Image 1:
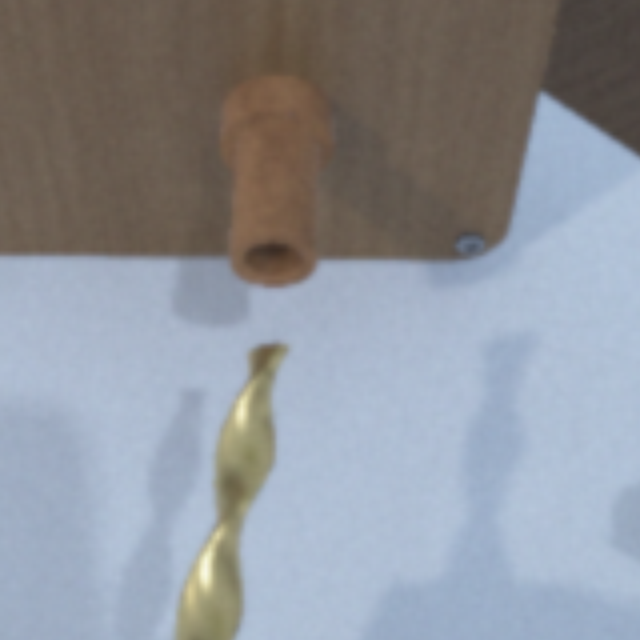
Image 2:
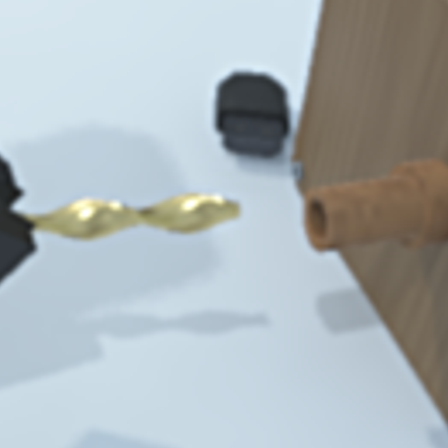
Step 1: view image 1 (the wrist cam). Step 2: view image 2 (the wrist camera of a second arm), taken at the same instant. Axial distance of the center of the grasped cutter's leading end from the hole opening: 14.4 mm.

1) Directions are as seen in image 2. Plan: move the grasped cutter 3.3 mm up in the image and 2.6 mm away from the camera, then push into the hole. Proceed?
Not yet. That move goes the wrong way. Tilt the grasped cutter's rear end 4 degrees down in the image and 11 degrees toward the camera, pivoting on its leading end. Shift the grasped cutter 3.3 mm down in the image and 2.6 mm away from the camera. Then push it straight in.
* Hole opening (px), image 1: (273, 262)
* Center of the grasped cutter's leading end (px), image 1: (268, 351)
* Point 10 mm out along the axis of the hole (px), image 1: (271, 337)
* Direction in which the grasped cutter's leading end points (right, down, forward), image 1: [0.18, -0.74, 0.65]
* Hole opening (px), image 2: (316, 220)
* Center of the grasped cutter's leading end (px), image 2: (237, 210)
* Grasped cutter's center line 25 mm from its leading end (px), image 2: (72, 221)
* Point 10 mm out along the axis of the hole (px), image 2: (259, 229)
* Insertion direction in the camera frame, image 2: [0.98, -0.09, 0.17]
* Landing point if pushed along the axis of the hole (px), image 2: (321, 198)
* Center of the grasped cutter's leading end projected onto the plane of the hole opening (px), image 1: (271, 240)
